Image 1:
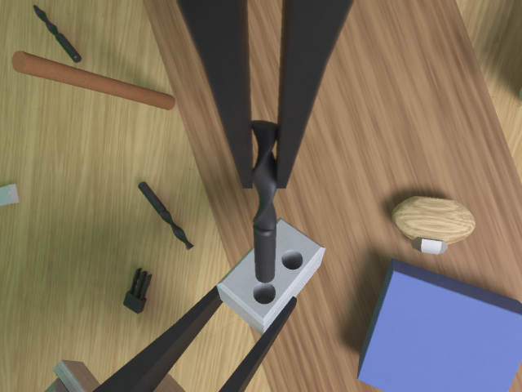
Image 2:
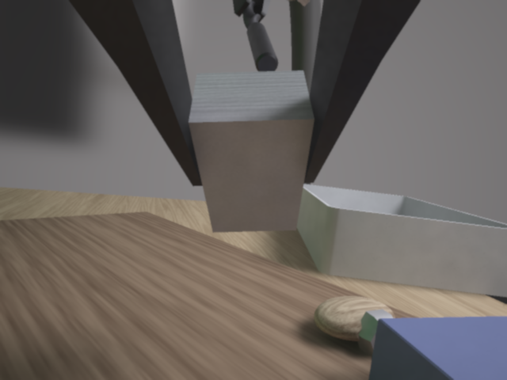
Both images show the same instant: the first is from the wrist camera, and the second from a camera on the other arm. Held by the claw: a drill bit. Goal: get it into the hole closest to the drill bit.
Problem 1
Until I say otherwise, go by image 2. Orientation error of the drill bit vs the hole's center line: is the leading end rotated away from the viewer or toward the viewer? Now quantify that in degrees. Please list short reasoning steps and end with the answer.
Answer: Leading end at x=267, y=64
50 mm back along its center line: x=252, y=20
If it were straight, that would be at x=262, y=8
The difference has a component of 10.1 px away from the viewer
At about 2.19 px/mm, that's 10.1 / 2.19 = 4.6 mm
Its rear end leans asin(4.6 / 50) = 5° that way, so its leading end points toward the viewer
Final answer: 5° toward
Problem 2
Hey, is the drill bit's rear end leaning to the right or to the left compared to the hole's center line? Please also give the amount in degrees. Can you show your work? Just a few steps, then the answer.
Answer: Leading end at x=267, y=64
50 mm back along its center line: x=252, y=20
If it were straight, that would be at x=262, y=8
The difference has a component of 10.7 px to the left
At about 2.1 px/mm, that's 10.7 / 2.1 = 5.1 mm
Its rear end leans asin(5.1 / 50) = 6° that way, so its leading end points to the right
Final answer: 6° left
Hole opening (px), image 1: x=264, y=292
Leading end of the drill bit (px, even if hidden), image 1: x=265, y=275
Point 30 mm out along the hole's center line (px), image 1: x=264, y=267
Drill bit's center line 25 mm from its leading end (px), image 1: x=264, y=241
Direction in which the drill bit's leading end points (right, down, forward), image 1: [0.01, 0.71, 0.71]
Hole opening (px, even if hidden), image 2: x=269, y=101
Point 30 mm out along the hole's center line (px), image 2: x=265, y=54
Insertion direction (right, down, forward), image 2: [0.02, 0.77, -0.64]
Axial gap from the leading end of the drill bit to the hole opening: 22.3 mm
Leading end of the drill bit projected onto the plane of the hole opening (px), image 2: x=270, y=101
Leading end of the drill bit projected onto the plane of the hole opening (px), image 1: x=264, y=293
